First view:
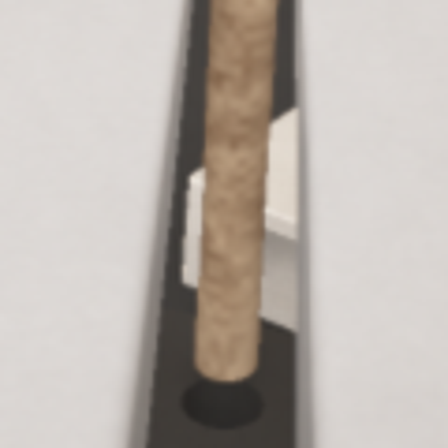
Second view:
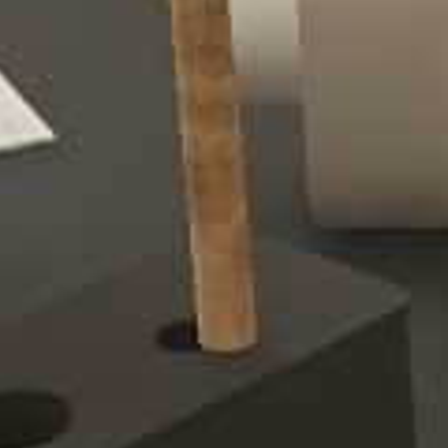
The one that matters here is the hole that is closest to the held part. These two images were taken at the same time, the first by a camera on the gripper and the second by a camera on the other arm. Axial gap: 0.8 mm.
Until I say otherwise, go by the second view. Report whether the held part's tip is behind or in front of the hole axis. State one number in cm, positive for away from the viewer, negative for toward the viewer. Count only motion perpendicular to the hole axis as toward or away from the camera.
-0.30

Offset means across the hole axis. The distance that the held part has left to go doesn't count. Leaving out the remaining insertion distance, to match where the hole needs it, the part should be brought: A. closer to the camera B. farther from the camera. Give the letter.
B

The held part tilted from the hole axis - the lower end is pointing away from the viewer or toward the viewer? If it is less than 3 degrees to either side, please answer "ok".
ok

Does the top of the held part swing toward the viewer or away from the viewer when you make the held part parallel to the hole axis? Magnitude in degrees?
toward, 2 degrees
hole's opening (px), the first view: [222, 403]
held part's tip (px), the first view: [226, 361]
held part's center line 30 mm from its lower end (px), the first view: [242, 43]
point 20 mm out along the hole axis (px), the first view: [238, 187]
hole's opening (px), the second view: [188, 335]
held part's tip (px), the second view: [228, 339]
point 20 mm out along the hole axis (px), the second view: [174, 143]
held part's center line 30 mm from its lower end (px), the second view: [203, 39]
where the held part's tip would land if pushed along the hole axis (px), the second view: [228, 346]
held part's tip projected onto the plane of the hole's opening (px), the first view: [225, 368]

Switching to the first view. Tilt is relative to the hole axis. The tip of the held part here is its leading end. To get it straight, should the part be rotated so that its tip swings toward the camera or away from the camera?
Toward the camera

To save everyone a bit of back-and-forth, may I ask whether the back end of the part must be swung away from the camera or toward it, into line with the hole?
Away
